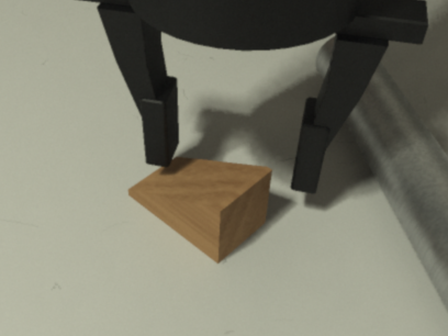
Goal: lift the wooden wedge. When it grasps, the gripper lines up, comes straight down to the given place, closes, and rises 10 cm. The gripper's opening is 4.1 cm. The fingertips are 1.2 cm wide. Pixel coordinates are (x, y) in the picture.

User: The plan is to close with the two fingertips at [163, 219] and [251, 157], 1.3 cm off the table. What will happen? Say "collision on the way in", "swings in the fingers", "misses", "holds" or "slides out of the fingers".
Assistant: holds
